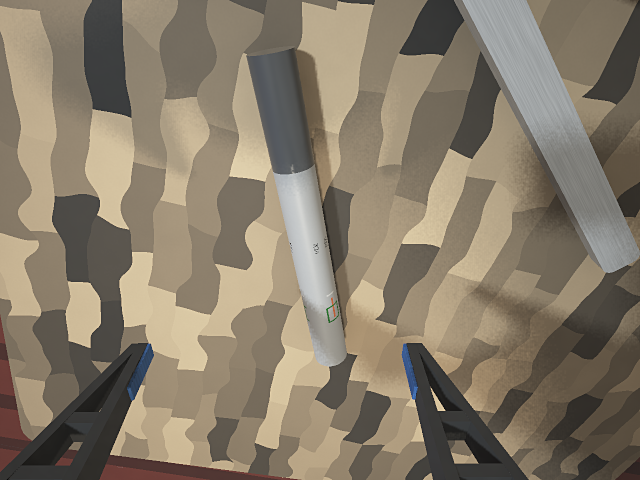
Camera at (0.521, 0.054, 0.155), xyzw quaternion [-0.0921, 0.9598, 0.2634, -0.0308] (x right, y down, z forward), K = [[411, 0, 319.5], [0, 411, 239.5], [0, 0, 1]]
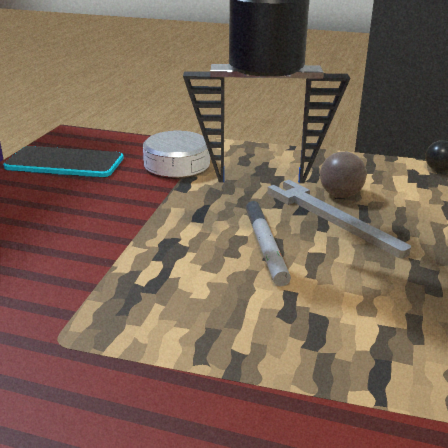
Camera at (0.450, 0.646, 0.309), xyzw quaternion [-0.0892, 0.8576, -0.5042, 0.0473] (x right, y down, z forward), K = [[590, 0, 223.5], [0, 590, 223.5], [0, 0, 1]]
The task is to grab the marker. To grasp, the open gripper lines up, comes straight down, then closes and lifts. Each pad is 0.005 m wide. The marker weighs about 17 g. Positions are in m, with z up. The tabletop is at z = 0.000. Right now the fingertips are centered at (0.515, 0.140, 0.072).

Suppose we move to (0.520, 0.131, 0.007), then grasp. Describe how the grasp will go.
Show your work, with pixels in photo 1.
Open fingertips: (193, 211) and (367, 212)
Their height above the table: 0.007 m
Way in: clear.
The fingers overlap it by 0.009 m from their tips.
Width at the pads: 0.016 m
Once gripped, the pads press on it about 10° from head-on.
Weight: about 17 g
Center of mass: (306, 233), 0.009 m horizontally from the middle of where it's gripped
The pads can hold that.
Answer: It's held firmly, and lifts cleanly.

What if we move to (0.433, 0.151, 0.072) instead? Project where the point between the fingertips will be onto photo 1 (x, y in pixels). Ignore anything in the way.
(530, 407)

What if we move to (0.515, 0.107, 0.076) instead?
(297, 258)

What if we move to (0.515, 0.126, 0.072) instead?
(286, 309)

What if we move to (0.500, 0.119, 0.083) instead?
(350, 328)
